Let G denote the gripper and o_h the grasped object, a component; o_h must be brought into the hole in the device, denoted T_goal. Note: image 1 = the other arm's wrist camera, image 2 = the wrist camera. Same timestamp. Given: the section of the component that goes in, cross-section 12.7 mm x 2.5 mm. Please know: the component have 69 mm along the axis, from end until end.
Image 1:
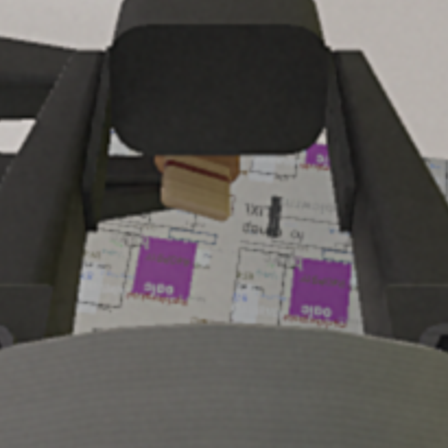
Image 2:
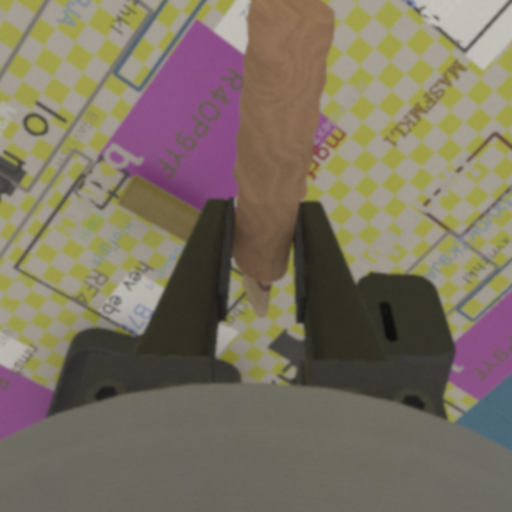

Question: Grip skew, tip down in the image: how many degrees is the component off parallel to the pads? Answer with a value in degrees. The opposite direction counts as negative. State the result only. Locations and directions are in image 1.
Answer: 4.9

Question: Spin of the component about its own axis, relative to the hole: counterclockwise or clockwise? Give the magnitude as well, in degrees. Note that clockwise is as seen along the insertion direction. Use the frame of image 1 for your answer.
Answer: counterclockwise, 20.7°

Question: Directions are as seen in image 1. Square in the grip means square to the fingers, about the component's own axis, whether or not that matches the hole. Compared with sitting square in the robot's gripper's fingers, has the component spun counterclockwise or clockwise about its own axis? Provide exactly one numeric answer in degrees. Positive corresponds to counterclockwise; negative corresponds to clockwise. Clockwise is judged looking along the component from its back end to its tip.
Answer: 20.8

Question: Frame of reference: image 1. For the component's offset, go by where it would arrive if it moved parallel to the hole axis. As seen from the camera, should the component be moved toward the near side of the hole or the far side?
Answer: near

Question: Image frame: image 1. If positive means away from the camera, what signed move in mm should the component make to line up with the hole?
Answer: -31.8 mm

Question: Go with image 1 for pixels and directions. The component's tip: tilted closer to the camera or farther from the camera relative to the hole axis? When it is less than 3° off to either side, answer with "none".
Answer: farther

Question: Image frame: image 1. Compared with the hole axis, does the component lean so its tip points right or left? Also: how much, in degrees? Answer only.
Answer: left, 0.1°

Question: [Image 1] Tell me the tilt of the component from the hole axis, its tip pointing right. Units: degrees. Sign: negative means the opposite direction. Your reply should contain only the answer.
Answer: -0.1

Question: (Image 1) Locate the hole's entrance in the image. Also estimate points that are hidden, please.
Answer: (198, 66)

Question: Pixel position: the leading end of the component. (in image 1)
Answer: (195, 209)

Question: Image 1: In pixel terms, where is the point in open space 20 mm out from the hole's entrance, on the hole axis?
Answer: (200, 12)

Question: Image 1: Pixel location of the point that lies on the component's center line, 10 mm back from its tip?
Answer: (197, 172)

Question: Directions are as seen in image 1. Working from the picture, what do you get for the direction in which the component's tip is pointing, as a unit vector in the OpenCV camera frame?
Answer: [-0.01, 0.51, -0.86]

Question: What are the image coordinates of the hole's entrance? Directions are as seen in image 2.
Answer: (388, 320)

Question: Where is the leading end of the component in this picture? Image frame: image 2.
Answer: (254, 299)

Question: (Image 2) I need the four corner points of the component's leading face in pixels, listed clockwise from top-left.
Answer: (241, 282), (250, 281), (267, 316), (257, 318)

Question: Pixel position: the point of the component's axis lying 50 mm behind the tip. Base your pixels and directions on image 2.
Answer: (279, 102)

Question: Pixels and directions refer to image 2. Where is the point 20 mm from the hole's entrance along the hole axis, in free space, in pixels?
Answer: (399, 255)

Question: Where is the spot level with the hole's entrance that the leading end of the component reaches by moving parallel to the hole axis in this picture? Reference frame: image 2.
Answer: (253, 319)

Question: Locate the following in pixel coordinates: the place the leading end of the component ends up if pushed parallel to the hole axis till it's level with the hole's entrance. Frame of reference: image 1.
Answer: (195, 232)
